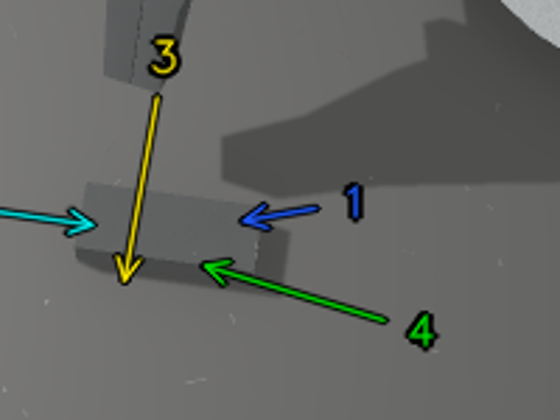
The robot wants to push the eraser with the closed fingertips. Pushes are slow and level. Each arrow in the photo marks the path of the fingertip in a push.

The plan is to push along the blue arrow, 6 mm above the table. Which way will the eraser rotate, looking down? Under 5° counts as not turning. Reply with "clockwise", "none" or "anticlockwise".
none
